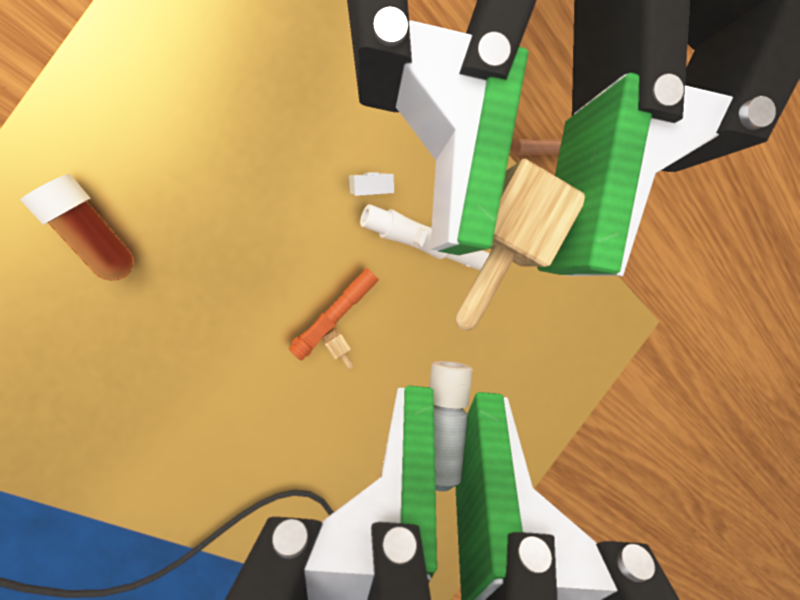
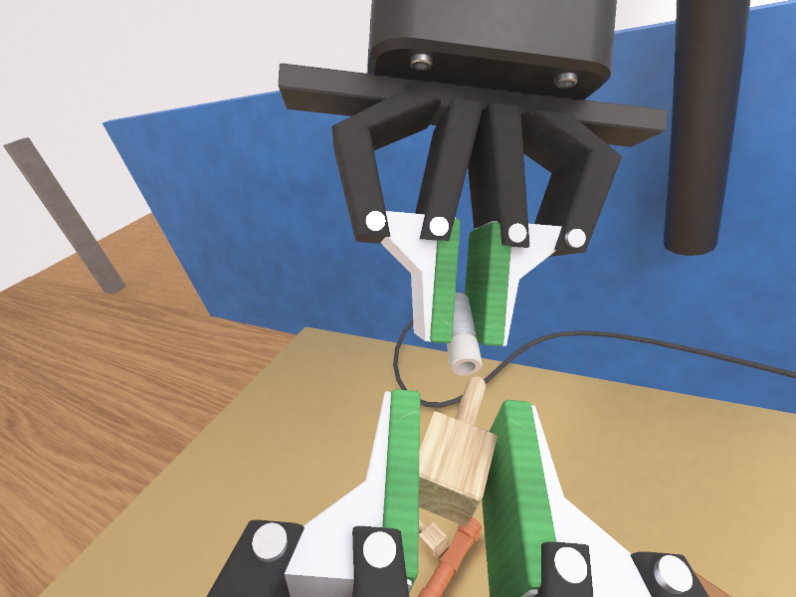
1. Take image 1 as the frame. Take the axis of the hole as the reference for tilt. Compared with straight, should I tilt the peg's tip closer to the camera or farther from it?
Farther from the camera.

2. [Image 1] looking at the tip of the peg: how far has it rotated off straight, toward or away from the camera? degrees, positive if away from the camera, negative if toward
-4°

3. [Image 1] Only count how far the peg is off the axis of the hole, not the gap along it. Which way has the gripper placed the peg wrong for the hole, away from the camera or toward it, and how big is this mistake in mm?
Toward the camera, 6 mm.

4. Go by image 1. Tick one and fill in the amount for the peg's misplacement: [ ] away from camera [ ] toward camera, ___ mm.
Toward camera, 6 mm

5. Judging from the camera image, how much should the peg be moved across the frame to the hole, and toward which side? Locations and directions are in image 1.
1 mm toward the left

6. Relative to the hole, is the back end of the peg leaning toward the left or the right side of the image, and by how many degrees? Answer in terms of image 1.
Toward the right side, 23 degrees
